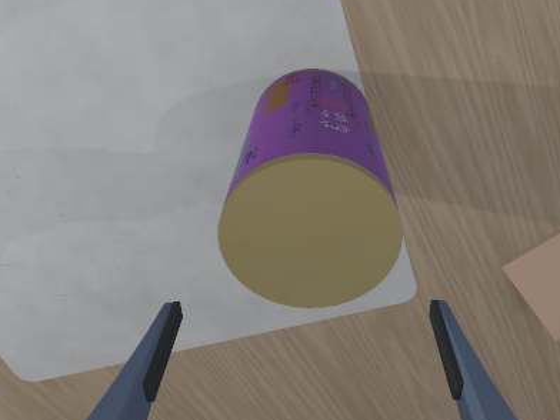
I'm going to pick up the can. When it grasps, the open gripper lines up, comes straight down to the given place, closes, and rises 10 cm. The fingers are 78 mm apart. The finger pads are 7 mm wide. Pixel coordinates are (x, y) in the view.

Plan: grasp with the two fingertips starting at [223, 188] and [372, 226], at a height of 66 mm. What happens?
It's held firmly, and lifts cleanly.
